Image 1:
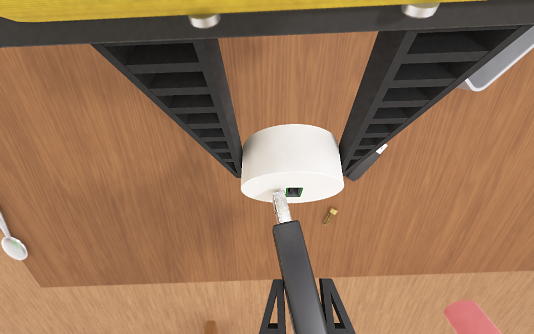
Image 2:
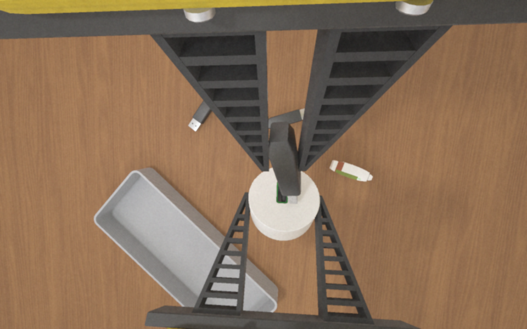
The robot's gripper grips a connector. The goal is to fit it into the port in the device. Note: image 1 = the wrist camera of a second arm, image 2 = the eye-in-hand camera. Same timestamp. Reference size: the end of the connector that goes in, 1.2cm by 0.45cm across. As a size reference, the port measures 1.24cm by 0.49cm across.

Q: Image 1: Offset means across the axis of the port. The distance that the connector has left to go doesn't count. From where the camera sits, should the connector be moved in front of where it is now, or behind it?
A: behind
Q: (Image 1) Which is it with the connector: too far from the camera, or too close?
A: Too close to the camera, 2.0 mm.
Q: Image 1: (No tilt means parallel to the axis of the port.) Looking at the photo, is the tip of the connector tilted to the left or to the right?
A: To the left.
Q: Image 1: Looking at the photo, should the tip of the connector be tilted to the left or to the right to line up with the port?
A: To the right.
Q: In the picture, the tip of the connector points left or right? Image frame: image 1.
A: left
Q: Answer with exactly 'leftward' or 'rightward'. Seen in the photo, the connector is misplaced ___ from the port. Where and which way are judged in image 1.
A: leftward
